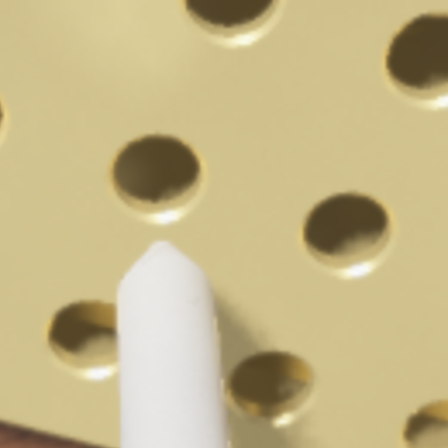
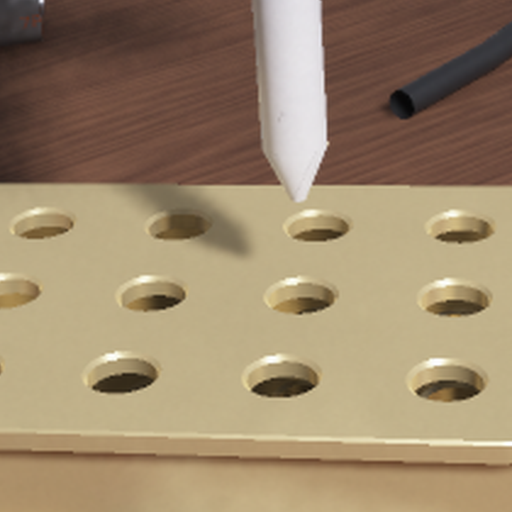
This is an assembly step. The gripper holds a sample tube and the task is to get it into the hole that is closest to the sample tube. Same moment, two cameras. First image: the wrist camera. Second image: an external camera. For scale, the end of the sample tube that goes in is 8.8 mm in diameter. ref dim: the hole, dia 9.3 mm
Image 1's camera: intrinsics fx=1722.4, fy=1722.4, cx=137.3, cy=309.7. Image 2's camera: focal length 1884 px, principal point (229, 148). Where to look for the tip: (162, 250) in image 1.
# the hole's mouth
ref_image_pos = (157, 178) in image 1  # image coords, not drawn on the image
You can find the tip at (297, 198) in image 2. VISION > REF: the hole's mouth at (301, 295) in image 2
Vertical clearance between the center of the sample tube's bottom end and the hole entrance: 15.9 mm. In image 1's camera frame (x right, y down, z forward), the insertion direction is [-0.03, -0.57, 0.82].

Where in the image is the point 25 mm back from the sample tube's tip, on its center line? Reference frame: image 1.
(173, 412)
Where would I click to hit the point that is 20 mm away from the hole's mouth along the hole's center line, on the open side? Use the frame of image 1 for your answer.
(164, 286)
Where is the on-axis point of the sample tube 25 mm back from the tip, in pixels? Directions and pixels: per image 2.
(287, 27)
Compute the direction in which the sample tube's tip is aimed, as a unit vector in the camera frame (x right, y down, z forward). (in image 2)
[0.07, 0.91, 0.42]
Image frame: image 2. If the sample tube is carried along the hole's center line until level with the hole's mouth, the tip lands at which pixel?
(303, 299)
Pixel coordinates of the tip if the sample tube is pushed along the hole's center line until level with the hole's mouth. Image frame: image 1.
(156, 167)
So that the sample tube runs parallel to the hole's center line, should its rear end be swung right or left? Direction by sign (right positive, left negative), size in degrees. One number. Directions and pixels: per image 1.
0
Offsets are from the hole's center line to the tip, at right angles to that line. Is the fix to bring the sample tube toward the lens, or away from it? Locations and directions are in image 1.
Away from the lens, 1.4 mm.
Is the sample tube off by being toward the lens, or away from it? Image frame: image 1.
Toward the lens, 1.4 mm.
